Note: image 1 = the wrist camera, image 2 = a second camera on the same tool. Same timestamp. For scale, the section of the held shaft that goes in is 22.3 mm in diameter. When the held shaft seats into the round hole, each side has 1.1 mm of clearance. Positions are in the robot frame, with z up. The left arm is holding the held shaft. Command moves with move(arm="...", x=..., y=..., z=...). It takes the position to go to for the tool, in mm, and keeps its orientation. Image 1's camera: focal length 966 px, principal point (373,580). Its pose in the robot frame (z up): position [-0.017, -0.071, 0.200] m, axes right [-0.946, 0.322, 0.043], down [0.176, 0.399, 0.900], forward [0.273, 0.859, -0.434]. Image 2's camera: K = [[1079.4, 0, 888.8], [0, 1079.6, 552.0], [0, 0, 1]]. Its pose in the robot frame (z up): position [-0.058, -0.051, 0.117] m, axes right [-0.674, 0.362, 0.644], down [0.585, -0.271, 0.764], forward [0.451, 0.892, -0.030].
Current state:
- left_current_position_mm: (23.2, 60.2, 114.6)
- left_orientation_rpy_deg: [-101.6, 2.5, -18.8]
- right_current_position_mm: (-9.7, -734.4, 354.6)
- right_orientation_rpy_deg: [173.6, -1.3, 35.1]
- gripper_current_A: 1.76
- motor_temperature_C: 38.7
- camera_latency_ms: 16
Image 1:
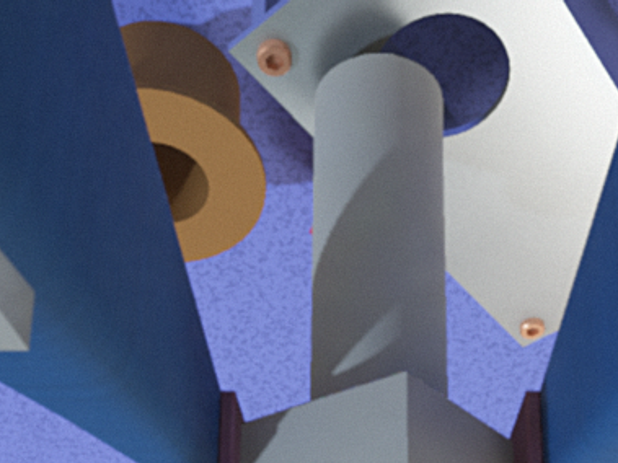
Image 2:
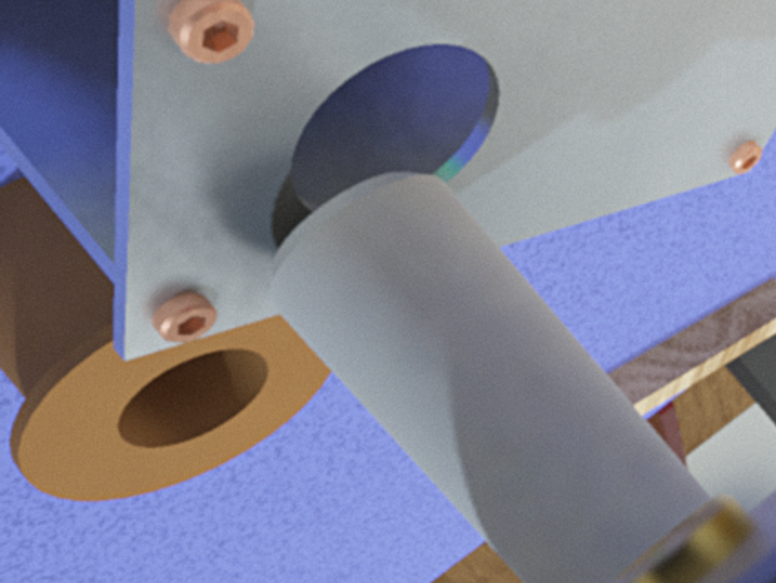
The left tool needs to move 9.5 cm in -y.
move(arm="left", x=23.2, y=-34.8, z=114.6)
